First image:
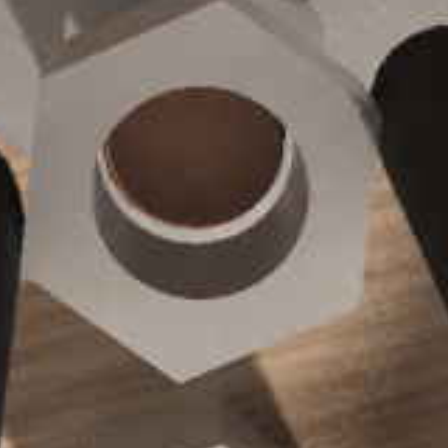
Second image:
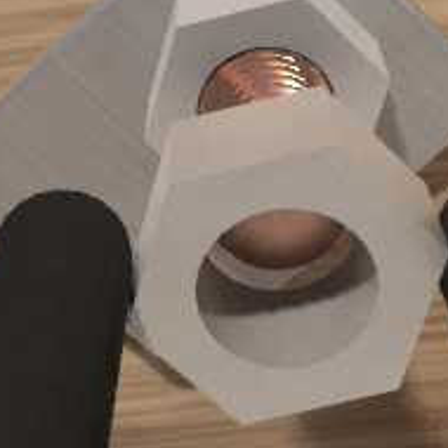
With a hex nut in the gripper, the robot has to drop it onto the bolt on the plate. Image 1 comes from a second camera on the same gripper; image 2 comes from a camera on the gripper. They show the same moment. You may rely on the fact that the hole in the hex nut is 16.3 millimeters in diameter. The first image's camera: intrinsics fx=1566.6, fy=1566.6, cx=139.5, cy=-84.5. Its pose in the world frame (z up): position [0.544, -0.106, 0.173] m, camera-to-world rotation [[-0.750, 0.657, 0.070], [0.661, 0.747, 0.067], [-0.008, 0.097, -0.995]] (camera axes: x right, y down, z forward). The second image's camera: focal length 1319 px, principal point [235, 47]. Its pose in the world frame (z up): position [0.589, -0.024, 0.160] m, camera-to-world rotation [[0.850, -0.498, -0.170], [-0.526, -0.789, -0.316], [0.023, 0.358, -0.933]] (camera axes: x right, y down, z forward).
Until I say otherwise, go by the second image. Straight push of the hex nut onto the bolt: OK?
Yes. It's lined up and straight, so slide it straight on.
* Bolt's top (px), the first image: [194, 142]
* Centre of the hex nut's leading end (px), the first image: [195, 148]
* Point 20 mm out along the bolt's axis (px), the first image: [202, 209]
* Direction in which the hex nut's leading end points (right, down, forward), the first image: [0.01, -0.10, 0.99]
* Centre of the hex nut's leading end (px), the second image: [278, 218]
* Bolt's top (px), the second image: [277, 206]
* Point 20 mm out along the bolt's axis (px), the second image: [289, 315]
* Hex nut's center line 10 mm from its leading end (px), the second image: [284, 270]
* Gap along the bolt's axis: 2.4 mm
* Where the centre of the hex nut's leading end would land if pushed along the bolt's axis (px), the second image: [277, 207]
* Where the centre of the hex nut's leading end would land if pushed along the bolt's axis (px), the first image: [194, 141]
